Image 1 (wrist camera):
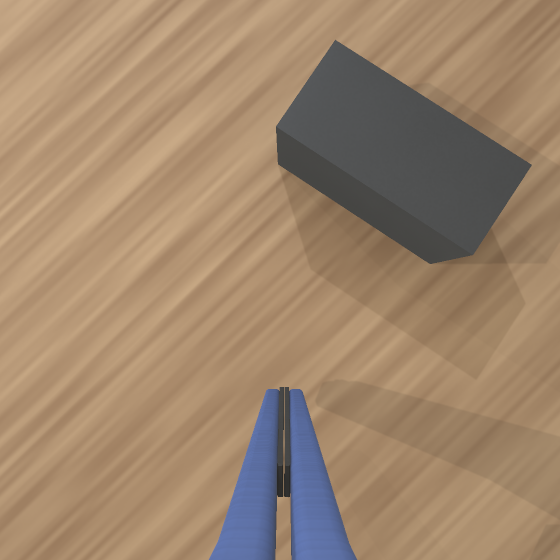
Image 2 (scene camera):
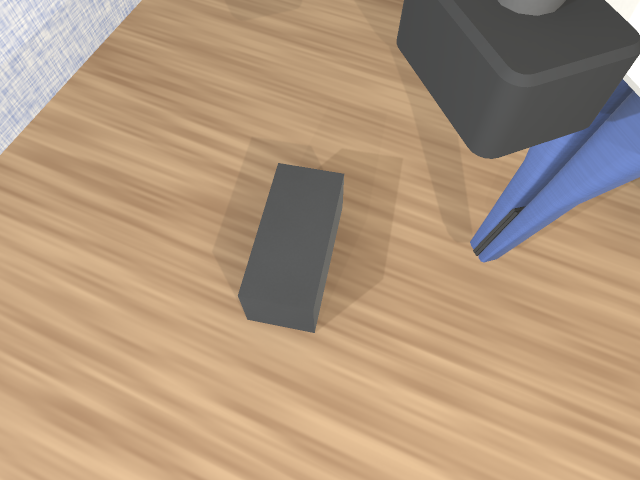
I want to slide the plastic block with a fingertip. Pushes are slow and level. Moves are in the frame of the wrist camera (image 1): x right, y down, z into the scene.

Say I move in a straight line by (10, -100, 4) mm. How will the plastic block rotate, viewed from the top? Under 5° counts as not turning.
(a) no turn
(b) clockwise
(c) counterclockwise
b
